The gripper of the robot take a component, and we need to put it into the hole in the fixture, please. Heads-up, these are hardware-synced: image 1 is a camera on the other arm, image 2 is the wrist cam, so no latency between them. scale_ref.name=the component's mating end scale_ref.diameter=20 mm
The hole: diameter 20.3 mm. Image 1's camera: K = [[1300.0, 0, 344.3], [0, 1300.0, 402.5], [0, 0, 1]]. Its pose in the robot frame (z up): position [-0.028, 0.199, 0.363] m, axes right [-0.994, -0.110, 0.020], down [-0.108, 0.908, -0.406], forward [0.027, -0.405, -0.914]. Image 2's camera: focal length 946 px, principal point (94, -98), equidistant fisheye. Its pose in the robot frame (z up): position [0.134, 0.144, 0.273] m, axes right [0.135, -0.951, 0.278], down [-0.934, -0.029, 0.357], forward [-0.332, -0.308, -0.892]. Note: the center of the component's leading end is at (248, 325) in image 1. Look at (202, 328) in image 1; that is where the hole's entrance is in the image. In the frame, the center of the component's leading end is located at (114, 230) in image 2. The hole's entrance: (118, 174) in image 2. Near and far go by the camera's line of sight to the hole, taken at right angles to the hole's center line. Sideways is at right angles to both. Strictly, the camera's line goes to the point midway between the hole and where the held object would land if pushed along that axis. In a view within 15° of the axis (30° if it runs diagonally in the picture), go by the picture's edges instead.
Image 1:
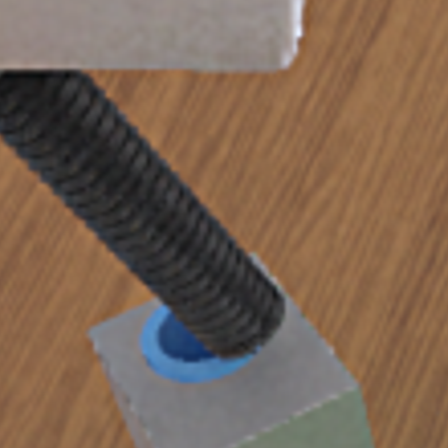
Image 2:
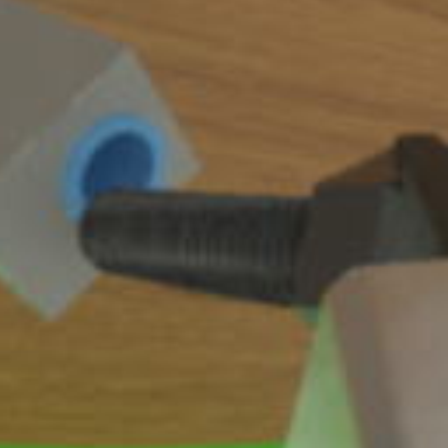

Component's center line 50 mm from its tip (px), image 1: (95, 161)
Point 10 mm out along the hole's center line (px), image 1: (190, 293)
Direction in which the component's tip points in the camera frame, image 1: [0.52, 0.57, 0.64]
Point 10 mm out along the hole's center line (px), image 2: (146, 190)
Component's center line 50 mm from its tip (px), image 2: (256, 248)
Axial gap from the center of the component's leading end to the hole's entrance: 3 mm
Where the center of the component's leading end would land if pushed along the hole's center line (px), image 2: (105, 224)
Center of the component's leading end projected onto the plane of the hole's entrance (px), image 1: (252, 337)
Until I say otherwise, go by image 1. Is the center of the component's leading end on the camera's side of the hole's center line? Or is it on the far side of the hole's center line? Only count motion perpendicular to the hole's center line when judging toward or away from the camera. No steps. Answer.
Camera's side
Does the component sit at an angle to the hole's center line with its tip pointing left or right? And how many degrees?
Right, 21°
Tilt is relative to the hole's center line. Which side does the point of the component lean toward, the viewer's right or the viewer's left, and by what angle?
The viewer's right, 21°
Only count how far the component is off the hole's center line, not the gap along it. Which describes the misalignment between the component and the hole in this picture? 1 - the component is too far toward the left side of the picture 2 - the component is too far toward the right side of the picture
2
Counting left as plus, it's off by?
-10 mm
